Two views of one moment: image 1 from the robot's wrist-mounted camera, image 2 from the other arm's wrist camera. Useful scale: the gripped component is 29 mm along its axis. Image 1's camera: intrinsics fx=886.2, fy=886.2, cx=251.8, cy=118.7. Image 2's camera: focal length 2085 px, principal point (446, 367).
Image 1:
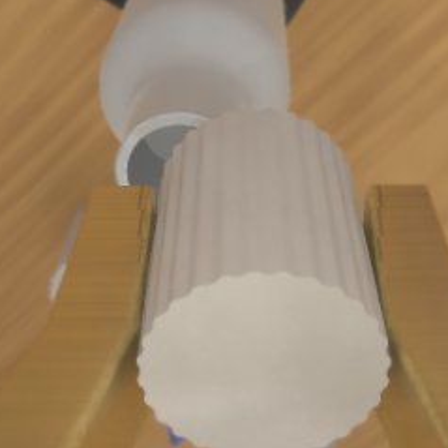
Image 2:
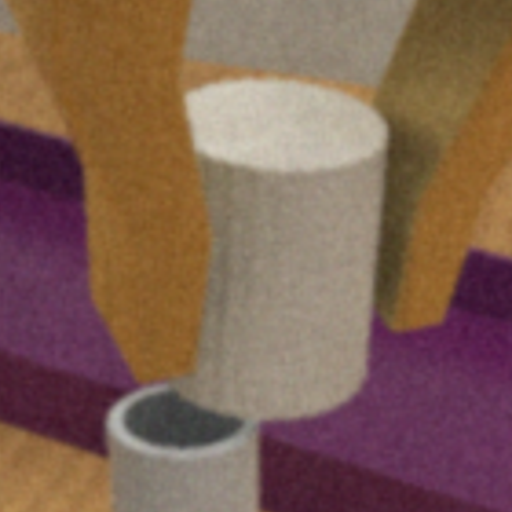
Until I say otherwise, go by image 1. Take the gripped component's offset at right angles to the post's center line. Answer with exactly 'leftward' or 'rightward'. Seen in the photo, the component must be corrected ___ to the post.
leftward

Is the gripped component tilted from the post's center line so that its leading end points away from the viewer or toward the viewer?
toward

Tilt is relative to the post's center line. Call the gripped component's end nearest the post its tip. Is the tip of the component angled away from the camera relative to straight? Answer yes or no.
no

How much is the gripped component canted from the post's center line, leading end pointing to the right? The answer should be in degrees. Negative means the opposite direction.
-1.7

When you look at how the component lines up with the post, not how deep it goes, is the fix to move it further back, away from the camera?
Yes

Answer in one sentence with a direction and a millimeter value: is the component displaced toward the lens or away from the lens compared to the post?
It is displaced 0.9 mm toward the lens.

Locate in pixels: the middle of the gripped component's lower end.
(256, 192)

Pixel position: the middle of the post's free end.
(181, 173)

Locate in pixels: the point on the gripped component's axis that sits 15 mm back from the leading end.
(259, 271)

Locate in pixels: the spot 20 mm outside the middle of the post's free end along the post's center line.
(166, 266)

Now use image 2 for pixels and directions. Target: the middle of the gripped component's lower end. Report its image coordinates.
(262, 365)

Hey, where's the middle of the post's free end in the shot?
(183, 417)

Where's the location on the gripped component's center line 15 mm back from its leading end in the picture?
(270, 245)

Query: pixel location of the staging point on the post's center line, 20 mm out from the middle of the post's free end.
(182, 253)

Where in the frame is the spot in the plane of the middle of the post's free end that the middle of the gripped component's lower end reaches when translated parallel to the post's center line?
(261, 401)

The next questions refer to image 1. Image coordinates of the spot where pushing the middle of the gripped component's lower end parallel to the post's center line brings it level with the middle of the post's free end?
(256, 173)

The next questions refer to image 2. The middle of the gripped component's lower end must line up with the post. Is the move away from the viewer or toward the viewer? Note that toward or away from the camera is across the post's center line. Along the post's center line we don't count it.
toward

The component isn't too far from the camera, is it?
Yes, it is.

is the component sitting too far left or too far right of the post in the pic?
too far right

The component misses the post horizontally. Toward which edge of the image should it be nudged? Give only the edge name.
left
